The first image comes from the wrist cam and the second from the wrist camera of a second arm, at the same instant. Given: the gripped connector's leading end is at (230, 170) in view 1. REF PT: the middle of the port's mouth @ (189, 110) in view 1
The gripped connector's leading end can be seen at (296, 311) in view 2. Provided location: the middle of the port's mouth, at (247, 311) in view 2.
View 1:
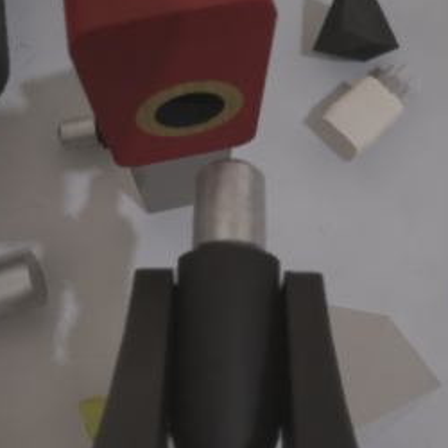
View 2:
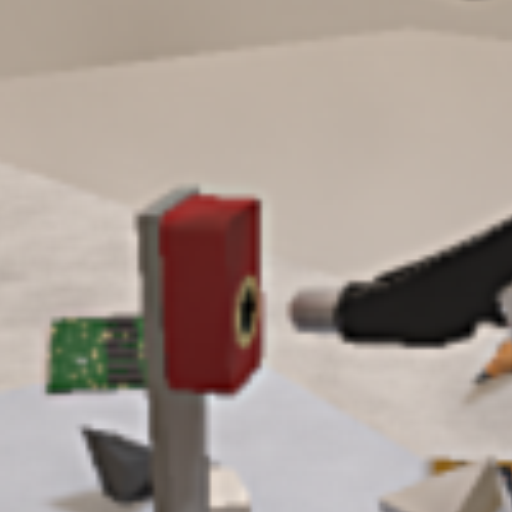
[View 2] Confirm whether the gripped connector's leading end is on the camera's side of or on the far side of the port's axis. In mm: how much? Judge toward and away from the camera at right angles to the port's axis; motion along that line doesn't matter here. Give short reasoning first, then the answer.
View 2: tip at (296, 311), port at (247, 311)
View 1: tip at (230, 170), port at (189, 110)
Let g be the gap along the axis, d the offset away from view 2's camera, and s the offset downward in view 2
s ≈ -1.1 mm
In view 2 it looks 11.2 mm out along the axis: 0.95 g + 0.3 d = 11.2
In view 1 it looks 3.8 mm across the axis (right is positive): 0.92 d - 0.39 s = 3.8
Solving: g = 10.6 mm, d = 3.7 mm
=> Far side, 3.7 mm
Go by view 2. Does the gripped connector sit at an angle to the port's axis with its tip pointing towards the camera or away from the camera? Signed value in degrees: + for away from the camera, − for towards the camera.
16
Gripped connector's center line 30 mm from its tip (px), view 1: (226, 386)
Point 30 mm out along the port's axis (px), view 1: (234, 310)
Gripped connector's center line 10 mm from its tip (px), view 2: (334, 312)
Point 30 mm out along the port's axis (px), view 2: (375, 323)
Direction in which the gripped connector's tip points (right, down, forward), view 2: [-0.84, -0.14, 0.53]
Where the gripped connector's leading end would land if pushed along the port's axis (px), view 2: (252, 307)
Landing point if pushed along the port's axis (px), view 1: (214, 106)
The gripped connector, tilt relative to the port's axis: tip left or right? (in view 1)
Right
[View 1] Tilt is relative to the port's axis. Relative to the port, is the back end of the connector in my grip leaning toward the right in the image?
No
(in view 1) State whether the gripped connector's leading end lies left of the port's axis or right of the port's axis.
Right
